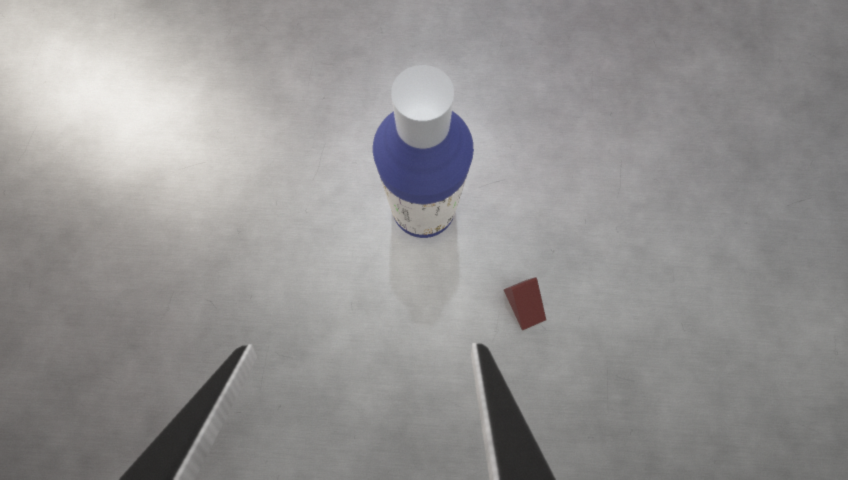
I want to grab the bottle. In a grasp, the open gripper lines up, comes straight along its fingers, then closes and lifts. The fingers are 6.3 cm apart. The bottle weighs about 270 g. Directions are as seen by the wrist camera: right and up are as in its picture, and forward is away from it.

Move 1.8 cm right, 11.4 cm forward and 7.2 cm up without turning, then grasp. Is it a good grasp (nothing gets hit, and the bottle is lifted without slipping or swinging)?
Yes
